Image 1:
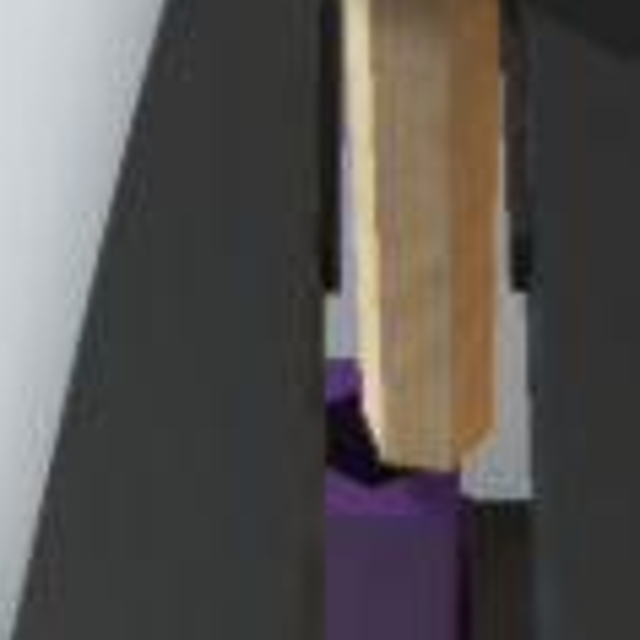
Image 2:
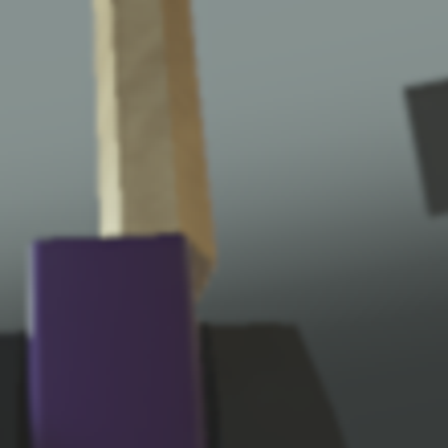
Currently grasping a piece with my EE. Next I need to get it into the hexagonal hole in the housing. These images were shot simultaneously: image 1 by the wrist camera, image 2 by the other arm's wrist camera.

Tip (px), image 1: (428,421)
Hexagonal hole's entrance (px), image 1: (374,435)
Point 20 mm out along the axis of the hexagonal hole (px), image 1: (368,289)
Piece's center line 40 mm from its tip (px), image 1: (424,96)
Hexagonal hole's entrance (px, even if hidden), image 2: (112,298)
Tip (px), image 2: (160,273)
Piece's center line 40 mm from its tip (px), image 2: (142,10)
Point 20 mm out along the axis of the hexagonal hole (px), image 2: (107,152)
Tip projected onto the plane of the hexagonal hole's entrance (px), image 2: (161,294)
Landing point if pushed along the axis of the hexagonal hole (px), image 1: (428,439)

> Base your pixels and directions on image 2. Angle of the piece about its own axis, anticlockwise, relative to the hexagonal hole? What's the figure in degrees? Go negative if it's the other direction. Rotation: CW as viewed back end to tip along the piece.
19

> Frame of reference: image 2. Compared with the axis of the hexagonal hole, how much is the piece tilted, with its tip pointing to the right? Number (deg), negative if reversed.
0

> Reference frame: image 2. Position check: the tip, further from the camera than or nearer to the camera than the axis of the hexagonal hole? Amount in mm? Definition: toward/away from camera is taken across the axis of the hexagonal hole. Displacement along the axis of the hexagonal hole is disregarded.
Nearer, 0.2 mm

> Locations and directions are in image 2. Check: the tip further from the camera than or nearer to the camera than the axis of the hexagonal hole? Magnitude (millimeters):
Nearer, 0.2 mm
